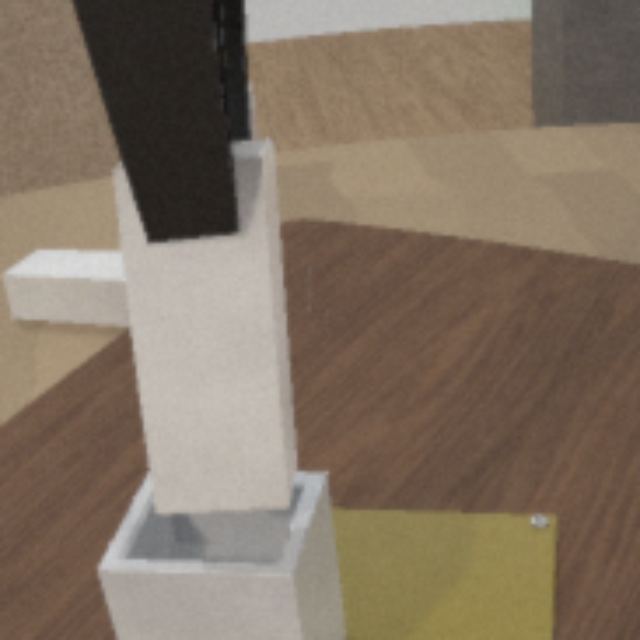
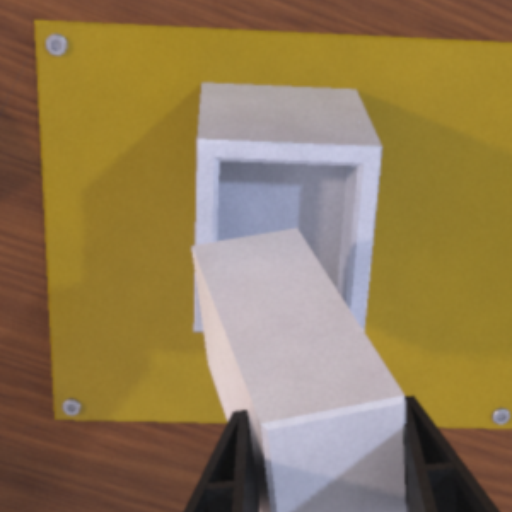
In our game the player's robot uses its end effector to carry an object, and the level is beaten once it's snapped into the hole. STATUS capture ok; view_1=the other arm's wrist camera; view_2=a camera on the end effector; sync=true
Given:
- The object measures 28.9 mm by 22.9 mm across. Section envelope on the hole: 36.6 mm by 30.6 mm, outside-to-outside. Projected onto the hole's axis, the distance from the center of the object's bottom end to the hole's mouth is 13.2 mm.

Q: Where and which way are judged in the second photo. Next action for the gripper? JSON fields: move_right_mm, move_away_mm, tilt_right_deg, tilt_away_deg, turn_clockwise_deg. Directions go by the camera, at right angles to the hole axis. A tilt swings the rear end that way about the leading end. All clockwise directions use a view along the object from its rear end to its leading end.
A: {"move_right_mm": 8.5, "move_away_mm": -6.5, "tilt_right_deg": -10, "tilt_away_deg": -1, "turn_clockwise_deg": 8}

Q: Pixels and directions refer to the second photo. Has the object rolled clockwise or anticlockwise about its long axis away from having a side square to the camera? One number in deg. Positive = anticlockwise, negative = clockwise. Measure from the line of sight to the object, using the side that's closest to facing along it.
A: -16.6

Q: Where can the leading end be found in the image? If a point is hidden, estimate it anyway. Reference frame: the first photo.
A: (229, 490)

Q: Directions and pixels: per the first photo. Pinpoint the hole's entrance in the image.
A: (215, 518)

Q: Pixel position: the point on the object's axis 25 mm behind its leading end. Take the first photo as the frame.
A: (217, 384)

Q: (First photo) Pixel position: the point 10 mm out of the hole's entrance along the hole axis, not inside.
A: (208, 482)

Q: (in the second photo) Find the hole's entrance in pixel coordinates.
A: (284, 243)

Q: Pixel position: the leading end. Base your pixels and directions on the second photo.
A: (251, 296)

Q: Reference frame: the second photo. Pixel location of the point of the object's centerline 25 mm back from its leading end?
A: (275, 347)

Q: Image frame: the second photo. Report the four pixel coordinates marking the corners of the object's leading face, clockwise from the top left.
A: (195, 247), (292, 230), (303, 342), (211, 359)

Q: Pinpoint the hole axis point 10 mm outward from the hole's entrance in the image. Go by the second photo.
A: (286, 259)

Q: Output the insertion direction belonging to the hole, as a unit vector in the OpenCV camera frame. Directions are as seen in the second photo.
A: [-0.05, -0.46, 0.89]

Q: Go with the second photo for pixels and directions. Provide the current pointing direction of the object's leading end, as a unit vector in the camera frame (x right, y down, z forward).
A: [-0.22, -0.46, 0.86]

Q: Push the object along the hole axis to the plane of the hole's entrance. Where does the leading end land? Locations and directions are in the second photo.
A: (249, 272)

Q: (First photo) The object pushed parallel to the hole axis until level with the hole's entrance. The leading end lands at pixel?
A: (238, 538)
